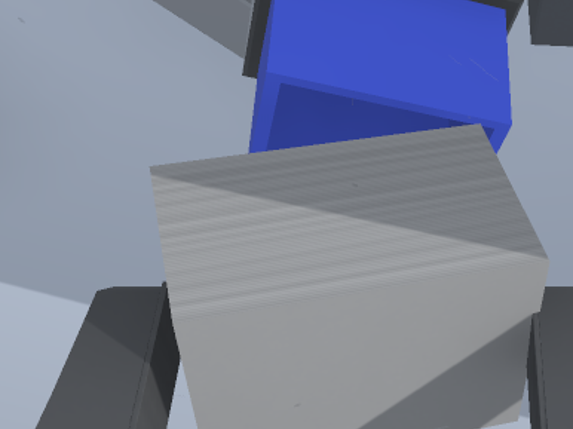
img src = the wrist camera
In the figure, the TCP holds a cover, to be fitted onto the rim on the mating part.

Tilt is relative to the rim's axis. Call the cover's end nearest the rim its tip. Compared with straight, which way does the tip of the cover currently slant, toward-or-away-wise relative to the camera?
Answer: Away from the camera

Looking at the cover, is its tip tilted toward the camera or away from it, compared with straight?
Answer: away

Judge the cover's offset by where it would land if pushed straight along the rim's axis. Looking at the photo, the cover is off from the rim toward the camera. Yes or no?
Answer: Yes

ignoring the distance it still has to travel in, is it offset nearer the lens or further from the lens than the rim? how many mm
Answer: nearer the lens, 2 mm

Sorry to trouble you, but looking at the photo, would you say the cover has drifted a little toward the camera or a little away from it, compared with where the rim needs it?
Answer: toward

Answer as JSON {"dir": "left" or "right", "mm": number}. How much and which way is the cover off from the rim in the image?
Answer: {"dir": "left", "mm": 5}

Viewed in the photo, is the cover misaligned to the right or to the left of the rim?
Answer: Left

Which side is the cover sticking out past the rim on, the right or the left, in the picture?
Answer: left

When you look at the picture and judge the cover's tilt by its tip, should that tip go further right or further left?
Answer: The tip should go further right.

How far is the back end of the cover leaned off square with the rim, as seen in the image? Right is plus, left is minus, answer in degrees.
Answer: 14.5°

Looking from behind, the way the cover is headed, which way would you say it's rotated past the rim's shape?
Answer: Counterclockwise.

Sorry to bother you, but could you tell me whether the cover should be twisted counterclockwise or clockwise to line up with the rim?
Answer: Clockwise

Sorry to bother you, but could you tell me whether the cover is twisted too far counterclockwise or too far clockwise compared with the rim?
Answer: Counterclockwise

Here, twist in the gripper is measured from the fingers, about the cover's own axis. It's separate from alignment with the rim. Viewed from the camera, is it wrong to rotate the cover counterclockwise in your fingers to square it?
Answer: No

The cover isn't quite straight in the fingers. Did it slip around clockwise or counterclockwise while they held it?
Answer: It slipped around clockwise, 3.4 degrees.

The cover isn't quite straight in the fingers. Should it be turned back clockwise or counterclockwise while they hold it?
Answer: It should be turned back counterclockwise, 3.4 degrees.
